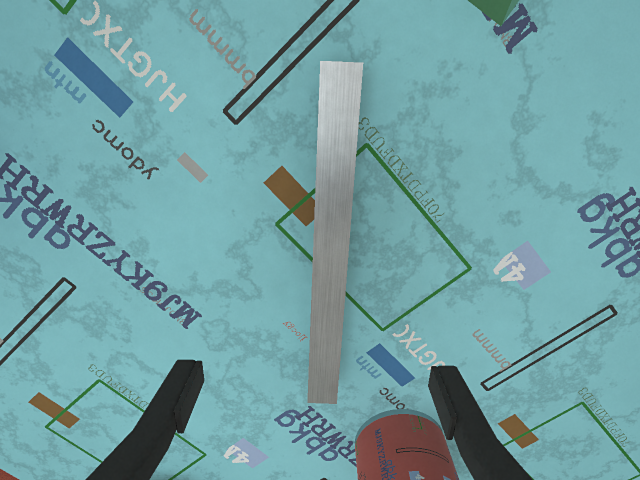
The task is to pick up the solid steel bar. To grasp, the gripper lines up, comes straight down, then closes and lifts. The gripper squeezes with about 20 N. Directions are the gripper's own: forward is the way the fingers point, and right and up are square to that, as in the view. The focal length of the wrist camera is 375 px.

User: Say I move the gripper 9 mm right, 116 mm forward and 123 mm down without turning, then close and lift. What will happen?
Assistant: The fingers miss it, and close on air.
